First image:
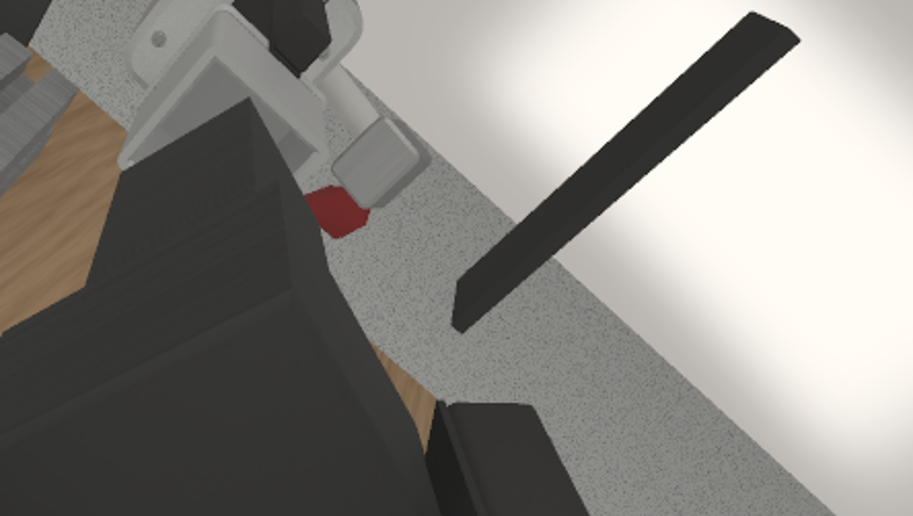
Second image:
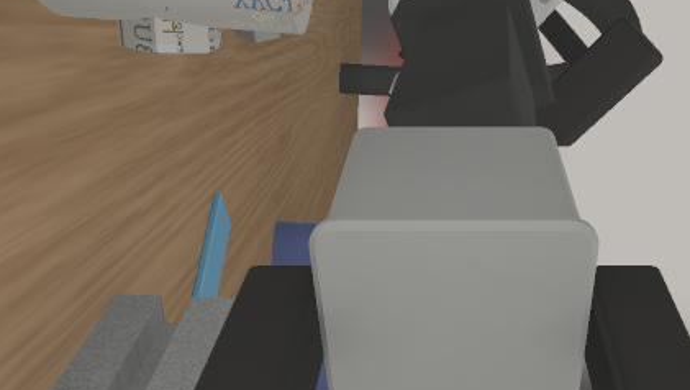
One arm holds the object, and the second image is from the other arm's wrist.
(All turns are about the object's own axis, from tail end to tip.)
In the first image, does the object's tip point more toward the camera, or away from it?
away
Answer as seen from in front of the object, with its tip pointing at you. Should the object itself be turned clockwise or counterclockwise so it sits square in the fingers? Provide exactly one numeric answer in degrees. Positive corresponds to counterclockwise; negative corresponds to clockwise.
31
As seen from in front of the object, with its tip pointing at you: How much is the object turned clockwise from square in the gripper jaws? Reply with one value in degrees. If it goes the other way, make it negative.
31
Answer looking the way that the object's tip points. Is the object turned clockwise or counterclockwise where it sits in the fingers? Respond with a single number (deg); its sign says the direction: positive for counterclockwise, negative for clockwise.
31
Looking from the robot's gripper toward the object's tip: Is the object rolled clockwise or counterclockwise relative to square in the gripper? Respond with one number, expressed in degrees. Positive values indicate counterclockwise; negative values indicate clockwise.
31
